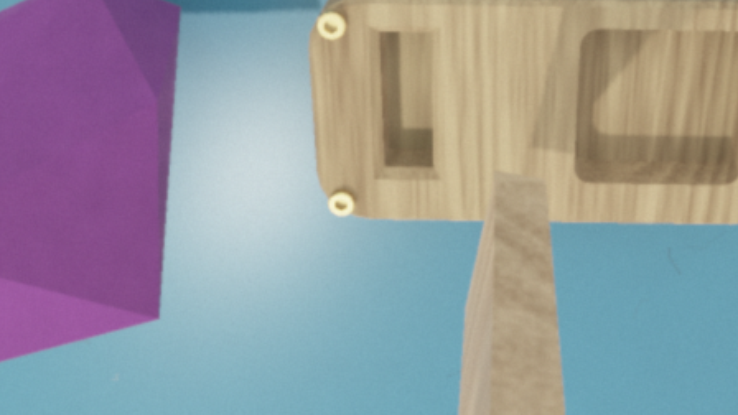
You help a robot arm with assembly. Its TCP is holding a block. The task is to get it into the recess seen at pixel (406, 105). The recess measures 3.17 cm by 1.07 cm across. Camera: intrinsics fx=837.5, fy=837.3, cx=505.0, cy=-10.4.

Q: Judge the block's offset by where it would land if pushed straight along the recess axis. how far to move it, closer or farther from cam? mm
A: closer, 11.5 mm
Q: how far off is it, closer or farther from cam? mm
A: farther, 11.5 mm
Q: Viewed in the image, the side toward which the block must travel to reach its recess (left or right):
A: Left
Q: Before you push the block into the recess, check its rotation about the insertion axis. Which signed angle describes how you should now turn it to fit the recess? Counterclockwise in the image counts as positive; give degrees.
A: +10°
